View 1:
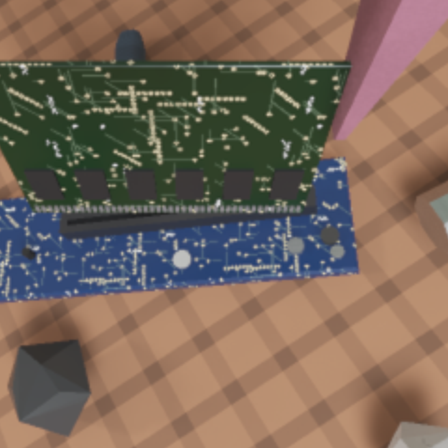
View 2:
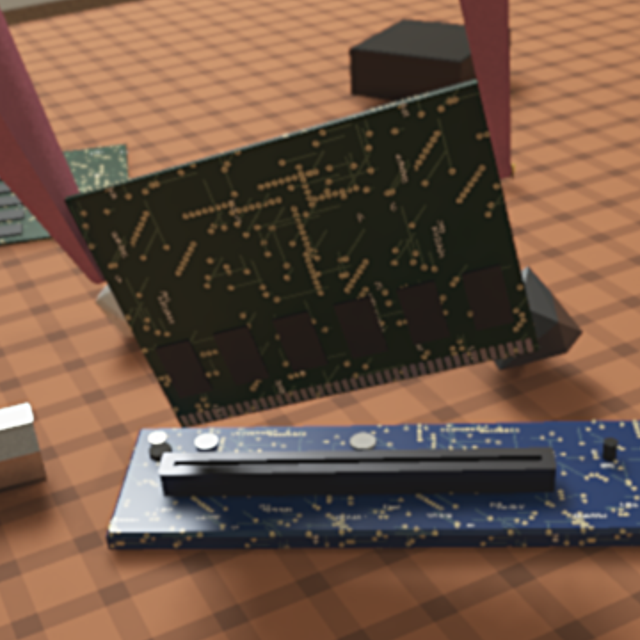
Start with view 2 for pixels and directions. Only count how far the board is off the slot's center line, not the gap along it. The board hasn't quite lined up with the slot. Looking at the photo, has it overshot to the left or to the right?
It has overshot to the right.
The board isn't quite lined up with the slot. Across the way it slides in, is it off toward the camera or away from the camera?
away
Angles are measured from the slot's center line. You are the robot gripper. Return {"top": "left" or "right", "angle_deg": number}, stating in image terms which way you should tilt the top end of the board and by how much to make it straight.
{"top": "right", "angle_deg": 14}
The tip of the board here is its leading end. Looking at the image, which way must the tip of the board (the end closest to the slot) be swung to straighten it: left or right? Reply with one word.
left
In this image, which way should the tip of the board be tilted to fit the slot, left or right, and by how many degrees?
Left, 14 degrees
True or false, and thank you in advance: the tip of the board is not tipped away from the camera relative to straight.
False
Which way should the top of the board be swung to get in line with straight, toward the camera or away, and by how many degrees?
Away from the camera, 5°
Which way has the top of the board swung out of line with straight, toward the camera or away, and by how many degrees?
Toward the camera, 5°
